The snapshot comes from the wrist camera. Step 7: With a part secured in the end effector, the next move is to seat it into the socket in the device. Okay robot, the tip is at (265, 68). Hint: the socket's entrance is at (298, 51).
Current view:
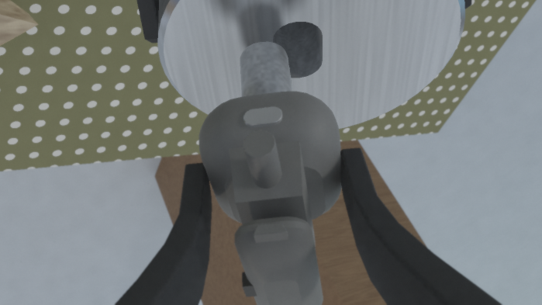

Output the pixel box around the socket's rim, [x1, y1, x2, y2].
[273, 21, 322, 77]
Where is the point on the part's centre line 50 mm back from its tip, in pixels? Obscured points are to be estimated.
(283, 287)
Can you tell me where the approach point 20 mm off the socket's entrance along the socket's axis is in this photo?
(308, 122)
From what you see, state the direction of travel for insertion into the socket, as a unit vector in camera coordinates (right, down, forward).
[-0.05, -0.77, 0.63]
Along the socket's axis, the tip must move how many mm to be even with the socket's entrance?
5.8 mm
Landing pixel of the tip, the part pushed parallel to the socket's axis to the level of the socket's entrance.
(263, 49)
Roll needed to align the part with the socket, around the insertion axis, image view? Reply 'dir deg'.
cw 4
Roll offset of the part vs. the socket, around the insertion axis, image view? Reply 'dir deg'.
ccw 4
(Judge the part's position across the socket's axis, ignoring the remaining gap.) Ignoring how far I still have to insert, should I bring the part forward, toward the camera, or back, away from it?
I should bring it back.
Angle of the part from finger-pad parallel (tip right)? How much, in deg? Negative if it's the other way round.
1
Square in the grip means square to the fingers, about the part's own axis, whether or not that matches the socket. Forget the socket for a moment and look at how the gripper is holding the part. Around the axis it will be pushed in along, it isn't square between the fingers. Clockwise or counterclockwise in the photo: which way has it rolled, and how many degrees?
counterclockwise, 4 degrees
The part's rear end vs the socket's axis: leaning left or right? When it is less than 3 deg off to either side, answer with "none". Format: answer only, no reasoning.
none
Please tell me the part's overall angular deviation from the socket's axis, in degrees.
1 deg
